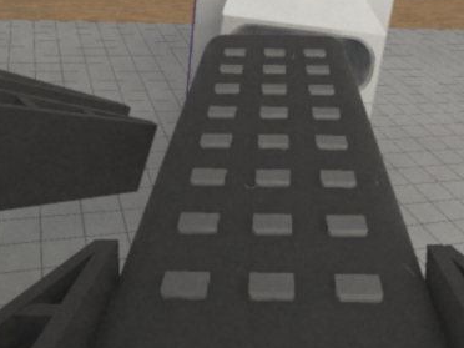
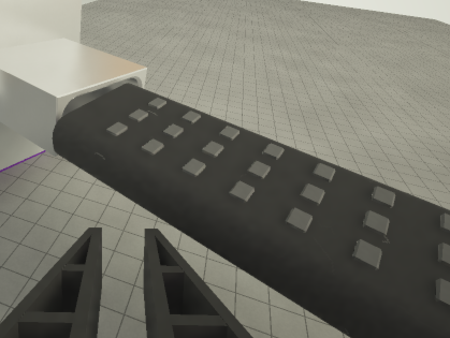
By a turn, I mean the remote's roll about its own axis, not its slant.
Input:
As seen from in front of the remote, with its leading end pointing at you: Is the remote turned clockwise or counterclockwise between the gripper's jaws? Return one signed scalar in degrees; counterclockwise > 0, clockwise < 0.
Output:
0
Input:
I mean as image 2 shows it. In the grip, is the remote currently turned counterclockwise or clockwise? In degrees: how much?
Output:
0 degrees
